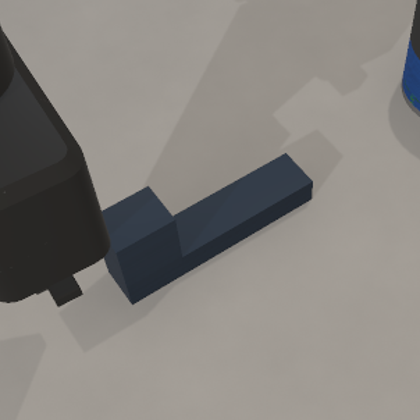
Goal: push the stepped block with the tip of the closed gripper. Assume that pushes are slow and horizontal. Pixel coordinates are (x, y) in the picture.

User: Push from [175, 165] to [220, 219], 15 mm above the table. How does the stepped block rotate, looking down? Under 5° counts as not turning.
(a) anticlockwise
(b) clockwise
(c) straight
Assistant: b
